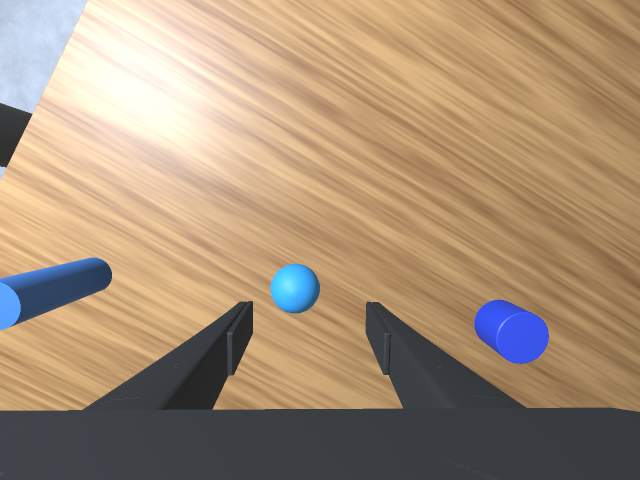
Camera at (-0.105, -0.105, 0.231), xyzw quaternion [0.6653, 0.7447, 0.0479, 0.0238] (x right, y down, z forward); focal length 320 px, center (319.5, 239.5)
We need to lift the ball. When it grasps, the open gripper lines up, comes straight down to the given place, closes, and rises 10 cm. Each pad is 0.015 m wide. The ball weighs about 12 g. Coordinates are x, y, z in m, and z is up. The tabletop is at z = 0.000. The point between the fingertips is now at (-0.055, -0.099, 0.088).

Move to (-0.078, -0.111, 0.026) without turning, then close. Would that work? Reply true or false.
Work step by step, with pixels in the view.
Open fingertips: (255, 247) and (336, 248)
Their height above the table: 0.026 m
Way in: clear.
Between the pads: nothing. They close 0.007 m to the side of it.
Answer: false

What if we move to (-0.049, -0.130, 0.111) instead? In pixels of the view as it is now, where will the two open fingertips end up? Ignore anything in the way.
(162, 343) and (297, 343)

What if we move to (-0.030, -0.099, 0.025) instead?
(266, 319) and (344, 320)

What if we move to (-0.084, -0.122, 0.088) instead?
(210, 248) and (325, 250)

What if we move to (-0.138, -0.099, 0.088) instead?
(270, 132) and (389, 135)
